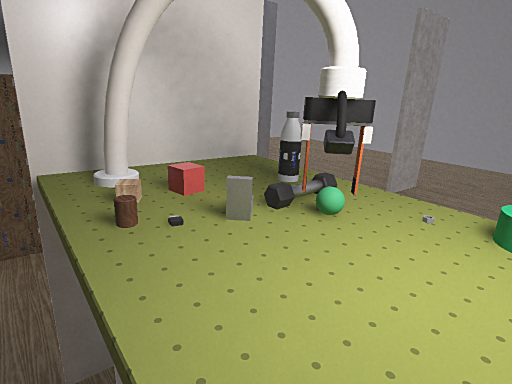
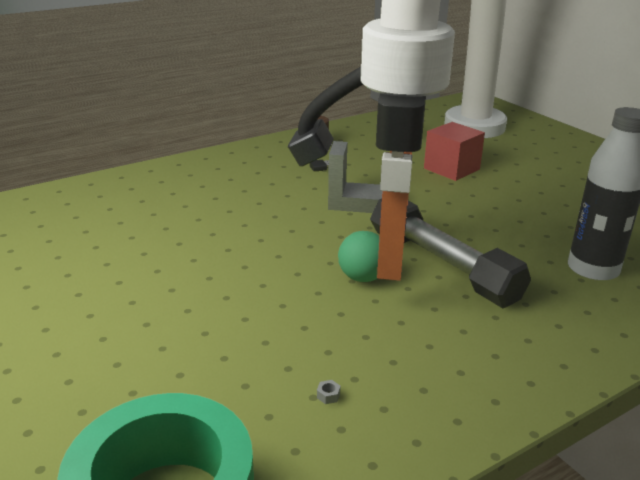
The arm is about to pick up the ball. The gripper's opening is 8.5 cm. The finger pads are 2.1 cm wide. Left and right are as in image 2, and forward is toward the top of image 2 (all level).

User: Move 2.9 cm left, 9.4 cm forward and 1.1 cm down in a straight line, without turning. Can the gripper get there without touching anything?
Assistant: No.
